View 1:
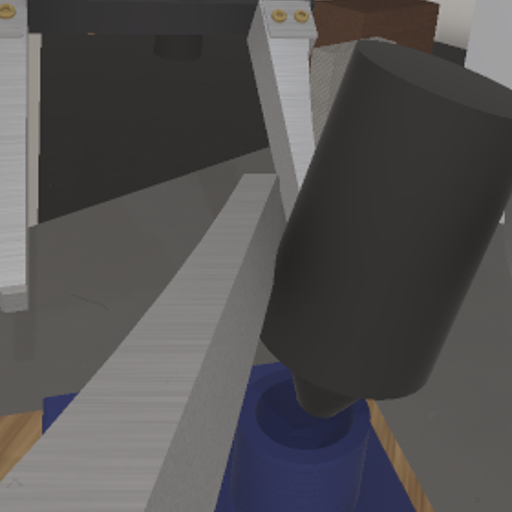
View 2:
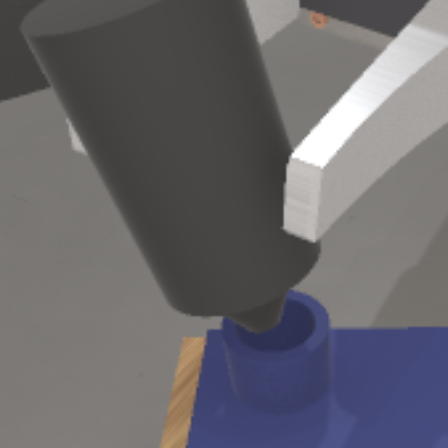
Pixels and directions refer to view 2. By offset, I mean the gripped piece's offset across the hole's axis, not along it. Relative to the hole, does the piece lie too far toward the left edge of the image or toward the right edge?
It lies too far toward the left edge.
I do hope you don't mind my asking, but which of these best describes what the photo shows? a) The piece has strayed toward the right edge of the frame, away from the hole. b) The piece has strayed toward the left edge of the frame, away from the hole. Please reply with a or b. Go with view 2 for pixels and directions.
b
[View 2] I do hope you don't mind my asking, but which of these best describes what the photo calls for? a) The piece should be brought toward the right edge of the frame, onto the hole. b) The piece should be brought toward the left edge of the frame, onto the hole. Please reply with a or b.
a
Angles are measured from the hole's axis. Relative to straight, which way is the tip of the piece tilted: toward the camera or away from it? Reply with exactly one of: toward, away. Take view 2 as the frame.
toward
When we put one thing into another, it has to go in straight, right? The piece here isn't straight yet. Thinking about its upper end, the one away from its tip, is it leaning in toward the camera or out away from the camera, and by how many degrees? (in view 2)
Out away from the camera, 5 degrees.
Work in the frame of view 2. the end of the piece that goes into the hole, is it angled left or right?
right
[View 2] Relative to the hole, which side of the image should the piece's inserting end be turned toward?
Left
